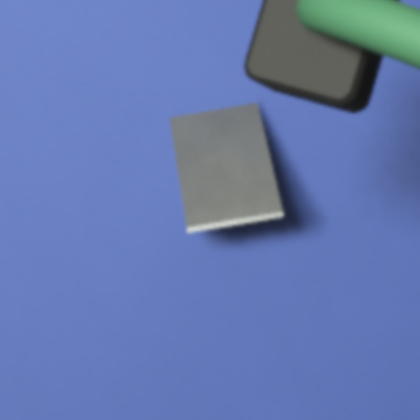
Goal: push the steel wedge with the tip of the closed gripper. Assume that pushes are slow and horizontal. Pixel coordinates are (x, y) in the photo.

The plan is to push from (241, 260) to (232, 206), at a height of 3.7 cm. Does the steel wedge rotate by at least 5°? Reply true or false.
false
